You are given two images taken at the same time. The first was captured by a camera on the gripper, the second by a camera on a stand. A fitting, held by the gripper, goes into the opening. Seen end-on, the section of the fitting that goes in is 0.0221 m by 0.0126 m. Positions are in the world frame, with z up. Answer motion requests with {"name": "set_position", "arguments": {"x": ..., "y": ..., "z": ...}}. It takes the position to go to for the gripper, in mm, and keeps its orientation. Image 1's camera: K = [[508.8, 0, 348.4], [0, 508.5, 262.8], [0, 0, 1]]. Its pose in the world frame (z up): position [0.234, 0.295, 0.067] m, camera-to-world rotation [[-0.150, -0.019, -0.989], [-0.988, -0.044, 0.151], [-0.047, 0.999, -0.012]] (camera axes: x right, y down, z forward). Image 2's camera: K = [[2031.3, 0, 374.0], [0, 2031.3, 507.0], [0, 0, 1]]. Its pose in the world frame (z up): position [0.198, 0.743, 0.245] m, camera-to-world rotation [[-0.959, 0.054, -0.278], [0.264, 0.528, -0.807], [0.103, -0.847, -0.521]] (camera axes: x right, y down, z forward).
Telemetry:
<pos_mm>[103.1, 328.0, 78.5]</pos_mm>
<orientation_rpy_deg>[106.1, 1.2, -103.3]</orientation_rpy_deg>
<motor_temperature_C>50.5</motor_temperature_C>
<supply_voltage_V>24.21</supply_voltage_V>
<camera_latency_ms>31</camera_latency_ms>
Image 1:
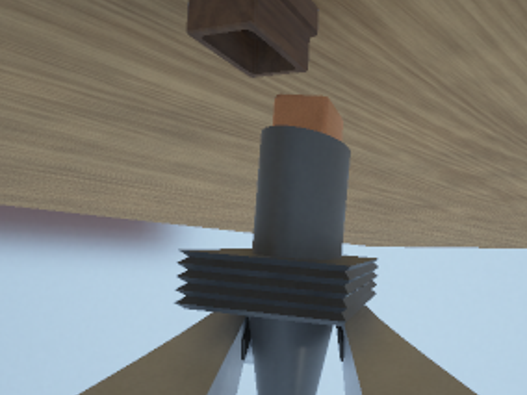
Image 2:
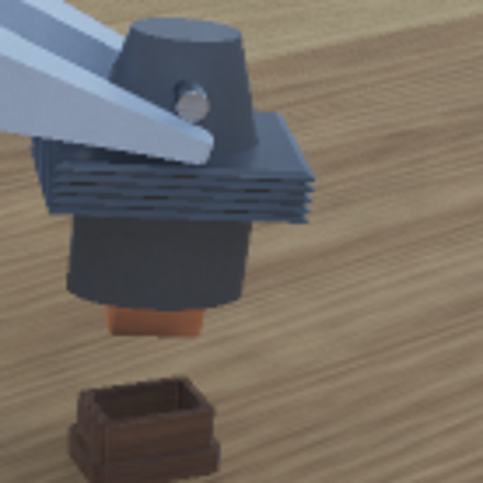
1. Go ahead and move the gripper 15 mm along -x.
{"name": "set_position", "arguments": {"x": 88.1, "y": 328.0, "z": 78.5}}
